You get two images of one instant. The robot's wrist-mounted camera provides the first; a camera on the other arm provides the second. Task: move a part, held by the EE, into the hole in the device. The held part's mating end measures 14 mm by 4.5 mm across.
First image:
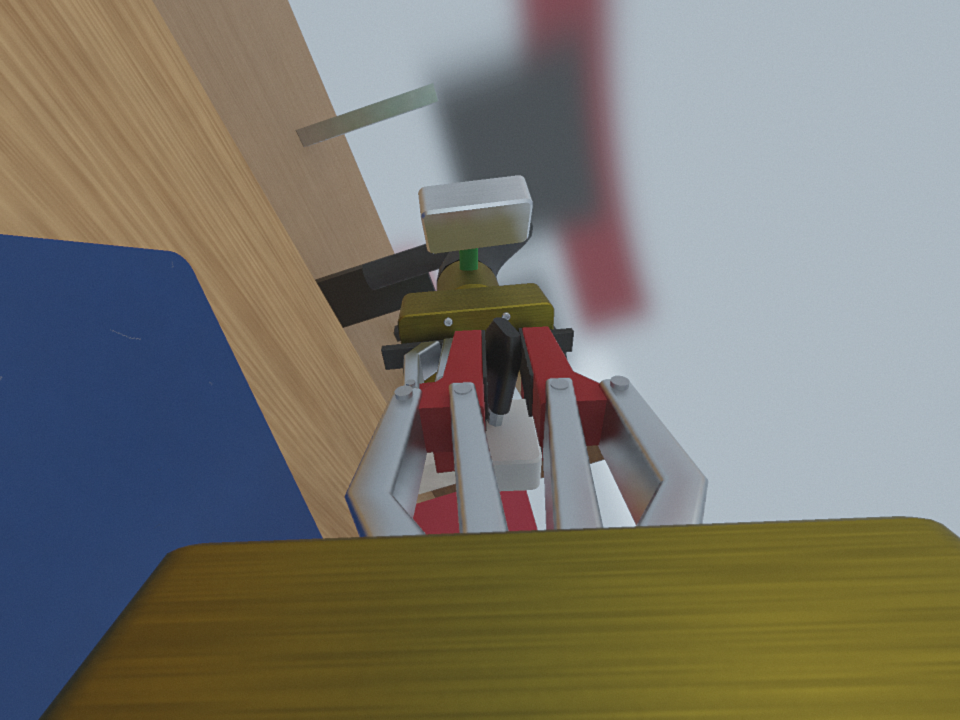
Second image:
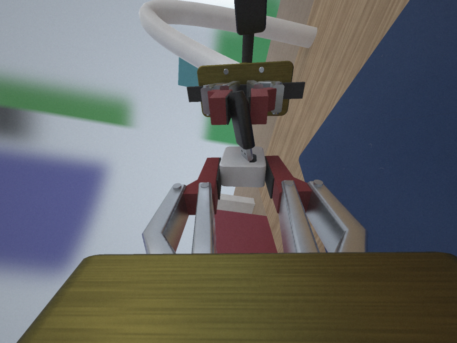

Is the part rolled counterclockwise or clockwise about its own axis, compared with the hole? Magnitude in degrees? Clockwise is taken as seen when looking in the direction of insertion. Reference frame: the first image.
21° counterclockwise
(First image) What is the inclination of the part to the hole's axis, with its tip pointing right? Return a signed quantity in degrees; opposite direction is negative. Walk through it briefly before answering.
Tip at (489, 415)
30 mm back along its center line: (501, 353)
If it were straight, that would be at (486, 353)
The difference has a component of 14.8 px right
At about 2.78 px/mm, that's 14.8 / 2.78 = 5.3 mm
Its rear end leans asin(5.3 / 30) = 10° that way, so its tip points left
Answer: -10
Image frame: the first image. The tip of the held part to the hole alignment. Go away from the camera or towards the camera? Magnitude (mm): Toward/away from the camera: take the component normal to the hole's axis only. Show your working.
The first image: tip at (489, 415), hole at (480, 418)
The second image: tip at (247, 157), hole at (253, 157)
Let g be the gap along the axis, d the offset away from the first image's camera, and s the offset to the right in the first image
s ≈ 3.7 mm
In the first image it looks 1.2 mm out along the axis: 0.73 g + 0.68 d - 0.01 s = 1.2
In the second image it looks 0.5 mm out along the axis: 0.91 g - 0.41 d - 0.02 s = 0.5
Solving: g = 1.0 mm, d = 0.8 mm
Answer: 0.8 mm towards
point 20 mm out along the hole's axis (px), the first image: (477, 379)
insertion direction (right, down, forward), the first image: [0.05, 0.83, 0.55]
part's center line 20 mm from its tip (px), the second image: (242, 128)
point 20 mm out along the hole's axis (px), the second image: (254, 128)
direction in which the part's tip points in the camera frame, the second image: [0.22, 0.87, 0.45]
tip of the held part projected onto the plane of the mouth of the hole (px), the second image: (247, 158)
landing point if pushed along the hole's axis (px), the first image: (489, 416)
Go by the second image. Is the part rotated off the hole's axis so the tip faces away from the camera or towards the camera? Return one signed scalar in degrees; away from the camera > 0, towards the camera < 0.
0
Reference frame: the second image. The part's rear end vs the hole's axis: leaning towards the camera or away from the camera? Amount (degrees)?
0°
